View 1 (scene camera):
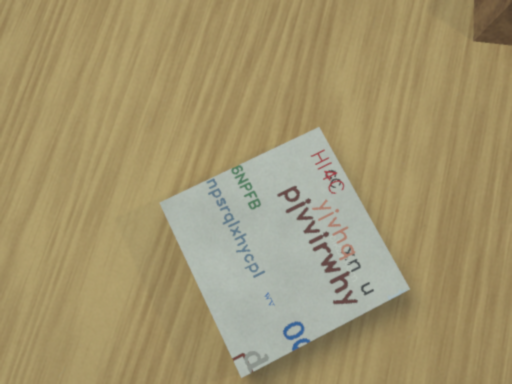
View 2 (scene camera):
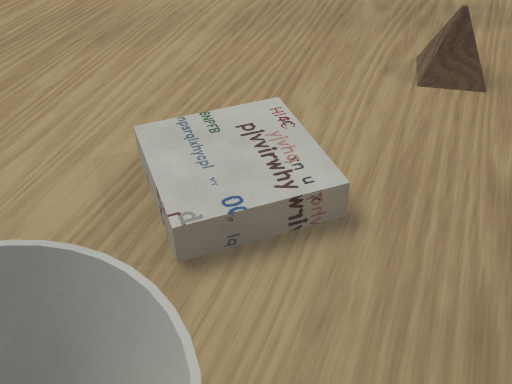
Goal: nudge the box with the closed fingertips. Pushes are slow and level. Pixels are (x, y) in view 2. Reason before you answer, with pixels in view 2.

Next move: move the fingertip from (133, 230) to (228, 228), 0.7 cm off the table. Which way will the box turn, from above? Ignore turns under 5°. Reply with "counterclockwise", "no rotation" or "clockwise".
Center of mass: (234, 168)
Looking along the push, its line passes 5.2 cm right of the center of mass.
Pushing on the right turns it counterclockwise.
Answer: counterclockwise
